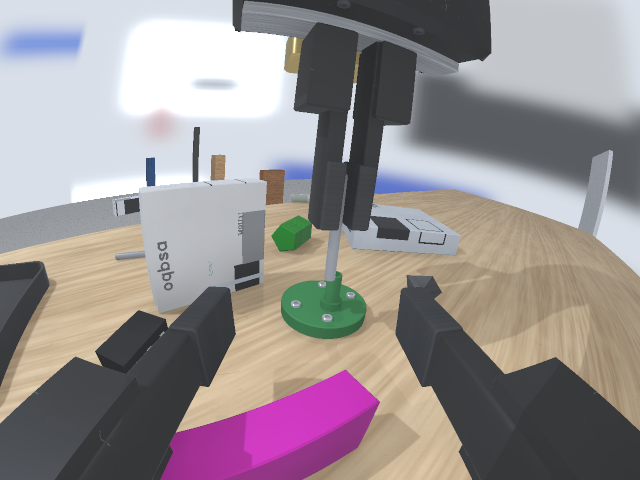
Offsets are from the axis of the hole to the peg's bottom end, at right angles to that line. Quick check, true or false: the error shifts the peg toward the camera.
True
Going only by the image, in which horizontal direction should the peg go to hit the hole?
Rightward
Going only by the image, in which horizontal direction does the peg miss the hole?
Leftward
